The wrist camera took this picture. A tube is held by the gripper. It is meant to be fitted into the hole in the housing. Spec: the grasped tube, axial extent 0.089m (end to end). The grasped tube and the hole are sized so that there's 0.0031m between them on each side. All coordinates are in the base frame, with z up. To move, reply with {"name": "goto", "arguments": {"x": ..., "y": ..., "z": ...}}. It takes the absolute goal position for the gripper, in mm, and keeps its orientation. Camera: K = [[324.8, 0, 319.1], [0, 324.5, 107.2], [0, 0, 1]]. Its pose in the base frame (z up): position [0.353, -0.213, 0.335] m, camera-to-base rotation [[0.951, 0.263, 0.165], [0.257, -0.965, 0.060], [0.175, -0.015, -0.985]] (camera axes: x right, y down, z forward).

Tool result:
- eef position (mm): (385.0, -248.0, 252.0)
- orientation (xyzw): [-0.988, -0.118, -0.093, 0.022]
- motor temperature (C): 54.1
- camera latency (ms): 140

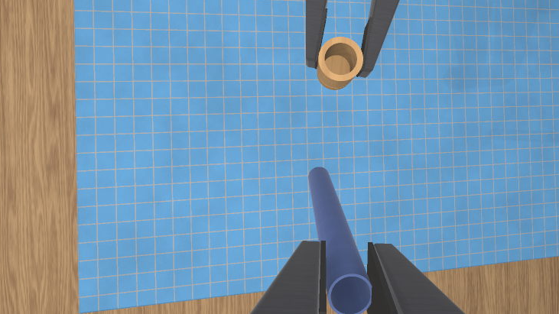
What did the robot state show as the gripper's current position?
(385.0, -248.0, 252.0)
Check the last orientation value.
[-0.988, -0.118, -0.093, 0.022]
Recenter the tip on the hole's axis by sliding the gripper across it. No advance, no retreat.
{"name": "goto", "arguments": {"x": 380.6, "y": -186.3, "z": 251.3}}
